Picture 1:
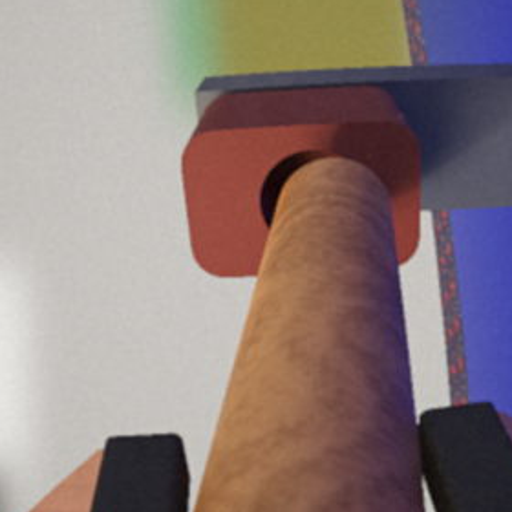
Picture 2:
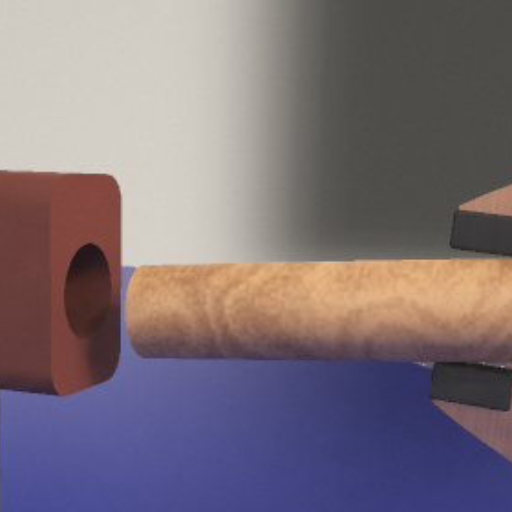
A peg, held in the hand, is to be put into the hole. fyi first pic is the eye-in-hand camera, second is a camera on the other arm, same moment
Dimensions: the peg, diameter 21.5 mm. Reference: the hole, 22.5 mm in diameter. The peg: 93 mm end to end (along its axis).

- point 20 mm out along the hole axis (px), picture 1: (315, 240)
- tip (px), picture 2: (146, 311)
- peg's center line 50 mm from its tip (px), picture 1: (323, 358)
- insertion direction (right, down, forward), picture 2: [-0.94, -0.09, 0.32]
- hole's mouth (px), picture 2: (88, 292)
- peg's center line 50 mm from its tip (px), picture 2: (357, 311)
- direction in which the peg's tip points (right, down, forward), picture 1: [0.08, -0.40, 0.91]
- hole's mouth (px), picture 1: (313, 201)
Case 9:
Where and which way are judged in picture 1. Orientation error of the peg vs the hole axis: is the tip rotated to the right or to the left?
right
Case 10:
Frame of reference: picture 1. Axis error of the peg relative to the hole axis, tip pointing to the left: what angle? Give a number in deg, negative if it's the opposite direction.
-4
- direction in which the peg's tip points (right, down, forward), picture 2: [-0.95, -0.01, 0.33]
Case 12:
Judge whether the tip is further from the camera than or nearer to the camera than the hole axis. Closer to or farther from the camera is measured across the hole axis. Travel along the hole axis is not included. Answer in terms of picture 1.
nearer
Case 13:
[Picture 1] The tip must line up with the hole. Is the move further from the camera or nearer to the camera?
further
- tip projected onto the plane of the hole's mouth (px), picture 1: (331, 188)
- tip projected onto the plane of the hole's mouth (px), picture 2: (94, 307)
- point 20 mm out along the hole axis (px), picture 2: (167, 298)
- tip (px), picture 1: (334, 212)
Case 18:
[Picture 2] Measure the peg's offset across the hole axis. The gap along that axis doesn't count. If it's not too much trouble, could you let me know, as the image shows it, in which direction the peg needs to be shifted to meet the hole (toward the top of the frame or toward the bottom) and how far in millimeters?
Toward the top of the frame, 3.5 mm
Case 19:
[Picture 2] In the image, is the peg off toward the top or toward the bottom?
Bottom
